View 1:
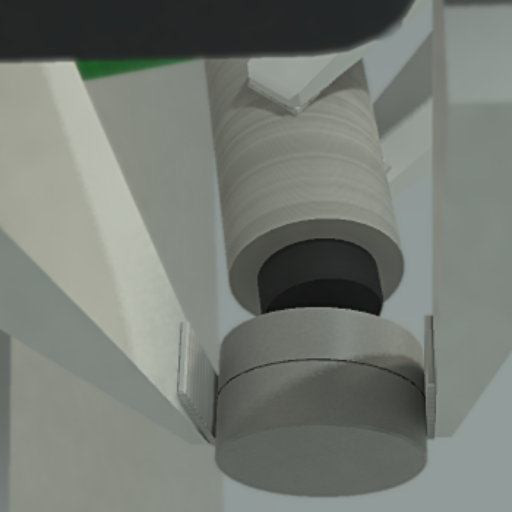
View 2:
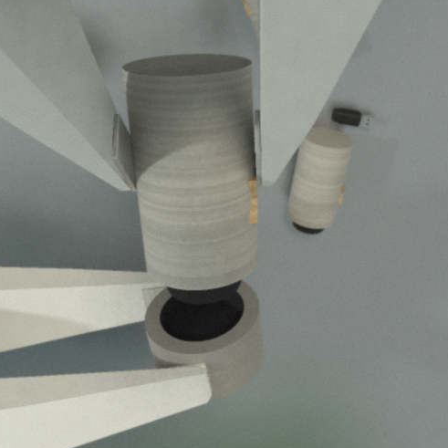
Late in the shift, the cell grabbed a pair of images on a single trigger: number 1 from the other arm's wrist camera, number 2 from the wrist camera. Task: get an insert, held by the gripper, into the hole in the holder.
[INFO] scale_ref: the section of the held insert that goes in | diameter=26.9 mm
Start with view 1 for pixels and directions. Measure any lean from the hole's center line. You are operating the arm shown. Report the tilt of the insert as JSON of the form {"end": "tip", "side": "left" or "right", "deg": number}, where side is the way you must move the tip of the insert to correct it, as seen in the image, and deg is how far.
{"end": "tip", "side": "left", "deg": 8}

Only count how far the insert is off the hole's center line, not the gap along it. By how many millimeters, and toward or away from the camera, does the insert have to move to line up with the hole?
2.6 mm toward the camera.

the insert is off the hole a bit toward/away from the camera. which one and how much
away, 2.6 mm

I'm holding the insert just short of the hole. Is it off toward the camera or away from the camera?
It's off away from the camera.

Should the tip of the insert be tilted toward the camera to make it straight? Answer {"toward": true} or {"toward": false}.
{"toward": false}
